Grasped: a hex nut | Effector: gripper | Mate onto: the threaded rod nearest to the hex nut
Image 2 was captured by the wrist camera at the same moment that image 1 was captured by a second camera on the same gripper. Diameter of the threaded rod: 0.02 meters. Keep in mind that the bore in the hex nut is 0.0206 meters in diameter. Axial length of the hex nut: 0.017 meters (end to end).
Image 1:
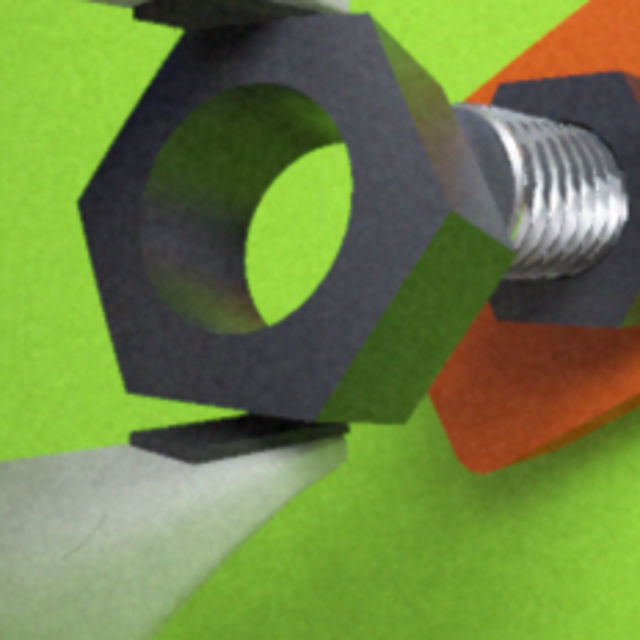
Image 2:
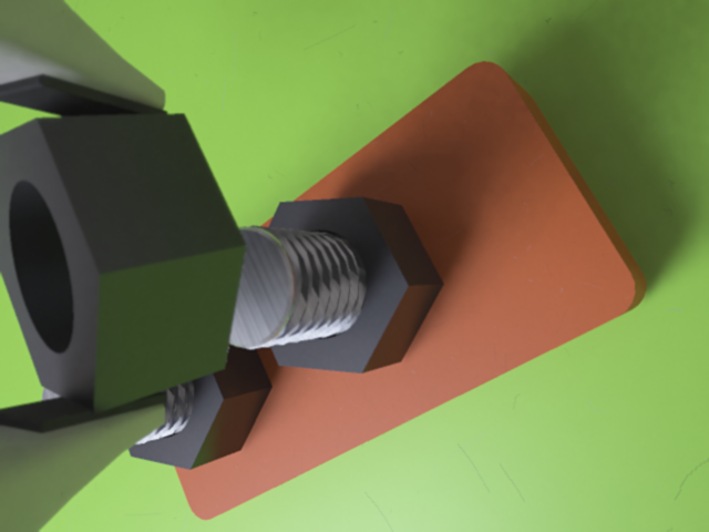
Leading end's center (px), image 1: x=335, y=247
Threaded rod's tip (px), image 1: x=447, y=190
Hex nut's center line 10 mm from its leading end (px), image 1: x=282, y=224
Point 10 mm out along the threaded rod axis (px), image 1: x=384, y=185
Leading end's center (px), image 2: x=172, y=244
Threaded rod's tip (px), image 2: x=241, y=286
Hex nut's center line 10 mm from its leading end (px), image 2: x=98, y=257
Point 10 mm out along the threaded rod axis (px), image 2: x=196, y=288
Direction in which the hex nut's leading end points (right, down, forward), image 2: [0.72, -0.19, 0.67]
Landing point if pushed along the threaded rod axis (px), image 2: x=247, y=248
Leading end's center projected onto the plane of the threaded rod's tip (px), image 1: x=438, y=247
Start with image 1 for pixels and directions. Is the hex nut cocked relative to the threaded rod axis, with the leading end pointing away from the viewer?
Yes
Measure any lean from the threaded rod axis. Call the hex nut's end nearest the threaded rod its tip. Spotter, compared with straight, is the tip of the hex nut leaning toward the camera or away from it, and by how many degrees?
Away from the camera, 17.0°
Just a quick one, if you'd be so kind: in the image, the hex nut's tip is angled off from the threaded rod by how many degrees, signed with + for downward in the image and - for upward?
+12.1°
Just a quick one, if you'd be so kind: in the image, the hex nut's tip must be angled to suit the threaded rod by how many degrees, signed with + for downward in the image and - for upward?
-12.1°
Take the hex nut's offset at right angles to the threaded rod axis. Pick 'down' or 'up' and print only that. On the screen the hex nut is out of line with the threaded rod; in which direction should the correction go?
up
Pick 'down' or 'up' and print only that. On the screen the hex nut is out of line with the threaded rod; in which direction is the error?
down
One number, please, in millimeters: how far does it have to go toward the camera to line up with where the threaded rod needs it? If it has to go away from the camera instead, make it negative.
+1 mm
